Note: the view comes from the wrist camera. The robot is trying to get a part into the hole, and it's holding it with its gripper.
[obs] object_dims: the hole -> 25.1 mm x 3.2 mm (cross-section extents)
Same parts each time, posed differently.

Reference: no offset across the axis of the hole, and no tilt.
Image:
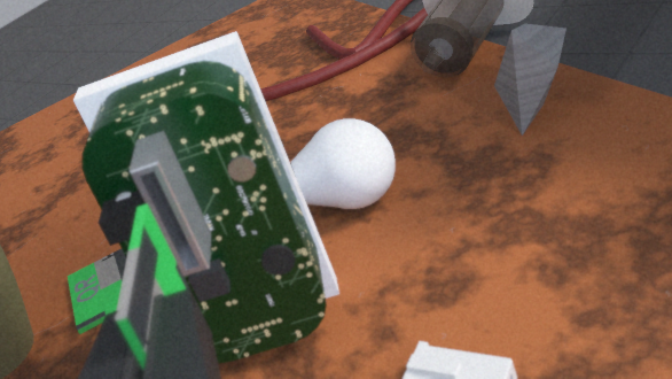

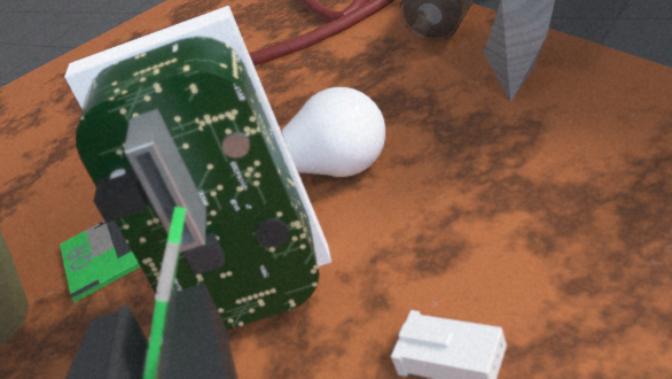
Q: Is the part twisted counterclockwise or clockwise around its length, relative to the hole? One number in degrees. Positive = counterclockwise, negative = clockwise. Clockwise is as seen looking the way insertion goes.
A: -29.8

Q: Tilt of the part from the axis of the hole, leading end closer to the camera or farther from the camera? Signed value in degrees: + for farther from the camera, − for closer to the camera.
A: 9.9

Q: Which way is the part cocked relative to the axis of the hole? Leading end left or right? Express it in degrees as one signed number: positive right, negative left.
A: 4.0

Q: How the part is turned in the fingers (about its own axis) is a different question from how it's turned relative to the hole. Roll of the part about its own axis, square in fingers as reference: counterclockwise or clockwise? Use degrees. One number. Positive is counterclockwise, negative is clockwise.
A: -29.7

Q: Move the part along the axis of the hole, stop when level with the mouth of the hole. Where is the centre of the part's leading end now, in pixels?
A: (175, 219)

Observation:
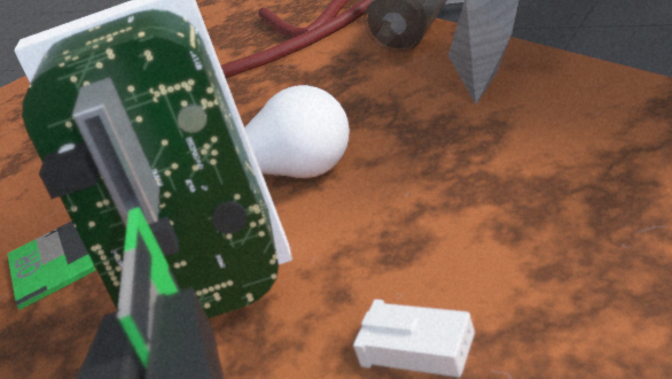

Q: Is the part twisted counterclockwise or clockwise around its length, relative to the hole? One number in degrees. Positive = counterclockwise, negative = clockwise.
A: 1.8

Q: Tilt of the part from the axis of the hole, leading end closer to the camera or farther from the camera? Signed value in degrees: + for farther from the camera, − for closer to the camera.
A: 1.4

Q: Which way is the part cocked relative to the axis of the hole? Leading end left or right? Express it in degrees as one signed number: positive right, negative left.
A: -0.4

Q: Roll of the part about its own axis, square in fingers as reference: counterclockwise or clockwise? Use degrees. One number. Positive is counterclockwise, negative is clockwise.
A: 0.1

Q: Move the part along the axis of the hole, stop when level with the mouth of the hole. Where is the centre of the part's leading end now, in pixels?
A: (159, 235)
